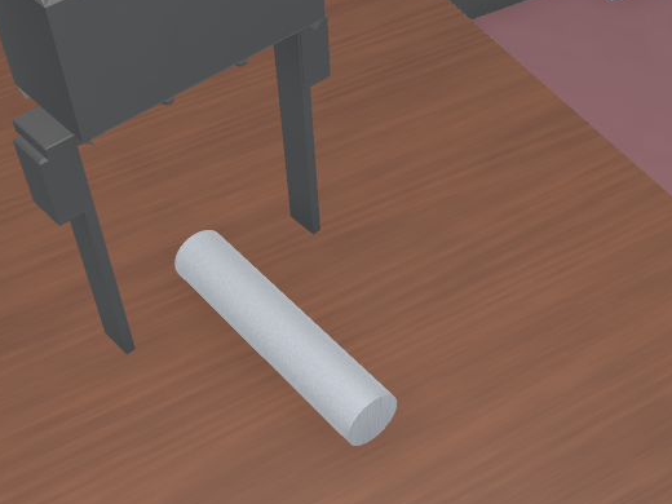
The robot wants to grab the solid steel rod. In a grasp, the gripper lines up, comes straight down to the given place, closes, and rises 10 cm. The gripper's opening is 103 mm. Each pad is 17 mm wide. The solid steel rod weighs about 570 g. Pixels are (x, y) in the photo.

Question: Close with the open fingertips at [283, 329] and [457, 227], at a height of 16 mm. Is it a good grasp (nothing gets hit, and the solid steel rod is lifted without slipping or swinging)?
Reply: No.
